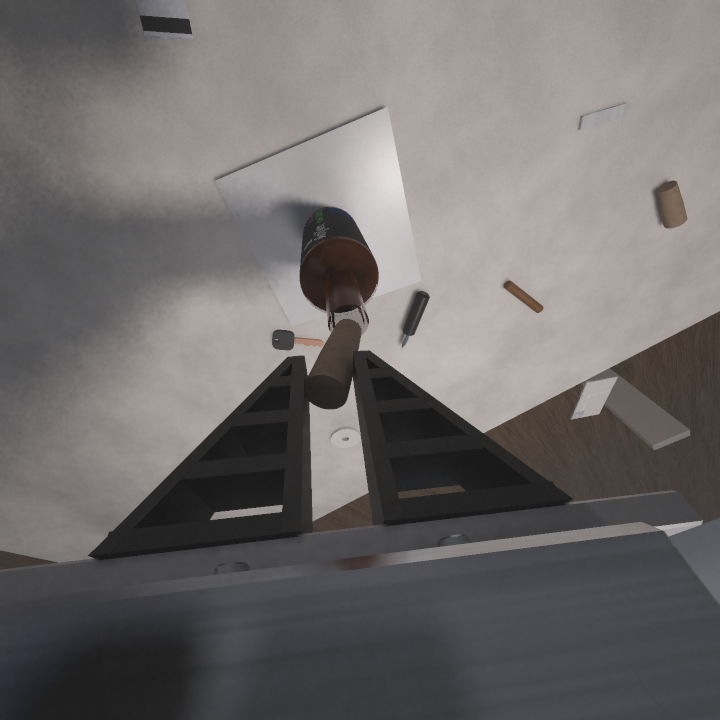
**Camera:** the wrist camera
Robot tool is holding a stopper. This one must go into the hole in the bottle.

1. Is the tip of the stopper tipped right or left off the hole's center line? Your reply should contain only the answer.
right

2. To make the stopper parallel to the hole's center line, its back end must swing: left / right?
right

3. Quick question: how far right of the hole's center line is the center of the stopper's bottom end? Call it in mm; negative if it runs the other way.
-1

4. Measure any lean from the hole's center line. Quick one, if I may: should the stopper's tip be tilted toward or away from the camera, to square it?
Toward

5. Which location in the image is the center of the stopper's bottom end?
(348, 330)

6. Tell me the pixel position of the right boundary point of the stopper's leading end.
(361, 330)

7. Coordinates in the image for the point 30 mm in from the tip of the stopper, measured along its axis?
(329, 380)

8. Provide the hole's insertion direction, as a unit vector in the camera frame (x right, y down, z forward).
[-0.10, -0.59, 0.80]

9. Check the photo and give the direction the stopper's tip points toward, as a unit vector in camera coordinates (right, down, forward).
[0.19, -0.57, 0.80]

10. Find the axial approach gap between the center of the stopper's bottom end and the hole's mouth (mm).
5 mm

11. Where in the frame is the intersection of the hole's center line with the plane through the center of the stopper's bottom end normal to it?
(349, 329)

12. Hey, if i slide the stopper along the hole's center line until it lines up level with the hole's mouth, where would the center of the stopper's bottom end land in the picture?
(347, 324)
